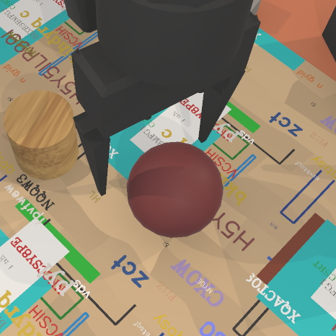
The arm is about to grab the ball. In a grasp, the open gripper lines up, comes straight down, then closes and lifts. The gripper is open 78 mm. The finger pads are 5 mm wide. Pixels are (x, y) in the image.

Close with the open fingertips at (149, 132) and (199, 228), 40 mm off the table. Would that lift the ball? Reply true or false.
true
